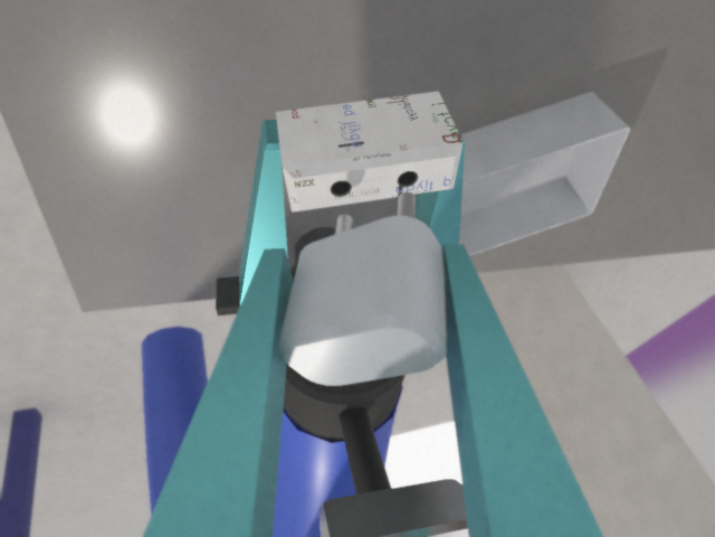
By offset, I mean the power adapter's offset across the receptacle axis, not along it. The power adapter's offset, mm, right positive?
-2 mm
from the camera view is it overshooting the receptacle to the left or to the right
to the left
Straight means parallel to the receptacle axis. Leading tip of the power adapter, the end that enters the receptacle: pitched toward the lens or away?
Away
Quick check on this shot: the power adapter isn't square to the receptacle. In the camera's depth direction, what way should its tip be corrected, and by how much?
Toward the camera, 8°
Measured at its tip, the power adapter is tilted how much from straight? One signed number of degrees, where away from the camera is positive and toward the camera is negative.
+8°
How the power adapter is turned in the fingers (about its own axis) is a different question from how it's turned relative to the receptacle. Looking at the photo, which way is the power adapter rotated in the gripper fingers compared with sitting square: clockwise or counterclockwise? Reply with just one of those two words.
counterclockwise
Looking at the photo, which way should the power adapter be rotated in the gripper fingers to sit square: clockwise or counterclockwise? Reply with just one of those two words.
clockwise
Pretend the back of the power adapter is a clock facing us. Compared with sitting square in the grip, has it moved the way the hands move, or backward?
It has moved backward, 28°.
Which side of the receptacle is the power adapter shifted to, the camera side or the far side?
The far side, 1 mm.
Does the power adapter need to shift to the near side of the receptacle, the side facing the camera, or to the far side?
near
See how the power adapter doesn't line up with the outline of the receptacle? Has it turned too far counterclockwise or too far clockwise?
counterclockwise
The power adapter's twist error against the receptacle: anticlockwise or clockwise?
The twist error is anticlockwise.
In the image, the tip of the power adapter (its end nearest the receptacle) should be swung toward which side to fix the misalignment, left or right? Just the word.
left
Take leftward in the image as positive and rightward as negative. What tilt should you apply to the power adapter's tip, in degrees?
14°
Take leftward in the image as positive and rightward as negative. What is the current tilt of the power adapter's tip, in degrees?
-14°
